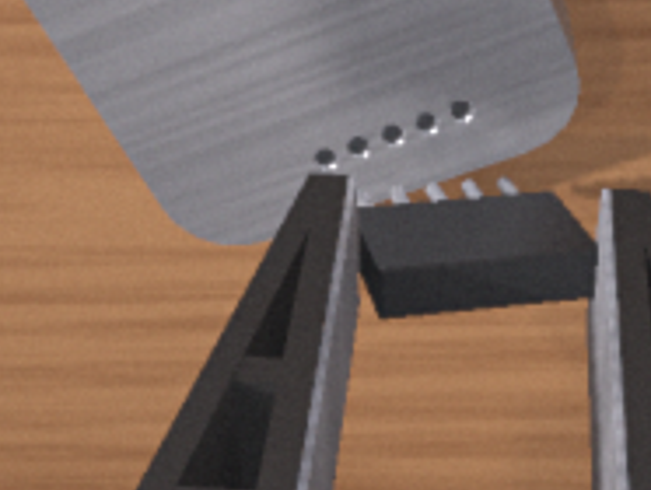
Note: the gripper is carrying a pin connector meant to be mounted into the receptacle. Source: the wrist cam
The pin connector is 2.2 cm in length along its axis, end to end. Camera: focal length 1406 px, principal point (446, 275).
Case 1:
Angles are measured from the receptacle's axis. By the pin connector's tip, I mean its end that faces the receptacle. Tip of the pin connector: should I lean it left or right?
Right.
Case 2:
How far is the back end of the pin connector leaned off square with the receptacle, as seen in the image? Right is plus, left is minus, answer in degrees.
12°
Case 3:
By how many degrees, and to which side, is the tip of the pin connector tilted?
12° to the left
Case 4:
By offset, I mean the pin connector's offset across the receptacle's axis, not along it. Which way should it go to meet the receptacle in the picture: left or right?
Left
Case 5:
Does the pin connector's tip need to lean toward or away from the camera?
It needs to lean toward the camera.
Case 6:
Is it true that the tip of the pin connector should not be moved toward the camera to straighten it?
No
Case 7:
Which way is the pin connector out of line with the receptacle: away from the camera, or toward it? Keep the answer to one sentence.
It is out of line away from the camera.
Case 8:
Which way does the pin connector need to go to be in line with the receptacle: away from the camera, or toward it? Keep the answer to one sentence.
It needs to go toward the camera.
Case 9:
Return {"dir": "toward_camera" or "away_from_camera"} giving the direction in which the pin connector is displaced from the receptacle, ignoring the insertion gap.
{"dir": "away_from_camera"}
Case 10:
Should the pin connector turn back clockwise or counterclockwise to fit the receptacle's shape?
counterclockwise
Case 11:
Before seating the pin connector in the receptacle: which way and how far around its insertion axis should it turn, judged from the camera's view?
counterclockwise 24°
